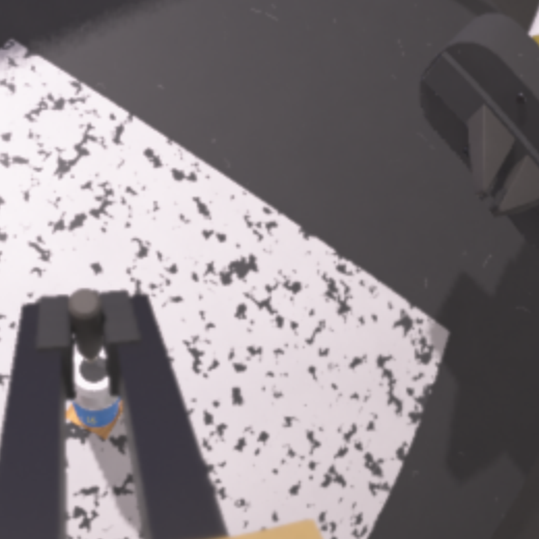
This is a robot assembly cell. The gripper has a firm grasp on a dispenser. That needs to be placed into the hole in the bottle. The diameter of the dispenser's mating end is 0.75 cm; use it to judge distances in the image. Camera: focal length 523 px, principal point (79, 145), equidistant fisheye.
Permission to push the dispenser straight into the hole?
Yes. It's lined up and straight, so guide it straight in.
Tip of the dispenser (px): (91, 361)
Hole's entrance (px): (93, 368)
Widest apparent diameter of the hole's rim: 30 px
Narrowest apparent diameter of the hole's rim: 29 px
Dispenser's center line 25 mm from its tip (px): (89, 343)
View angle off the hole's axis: 12°
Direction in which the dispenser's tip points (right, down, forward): [0.05, 0.60, 0.80]

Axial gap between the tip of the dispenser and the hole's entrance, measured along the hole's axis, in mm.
Unclear from nearly end-on: probably 0 to 19 mm. A side view would help.
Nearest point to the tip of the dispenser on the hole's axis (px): (93, 361)
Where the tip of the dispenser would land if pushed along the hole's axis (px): (91, 368)
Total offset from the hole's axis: 0.7 mm
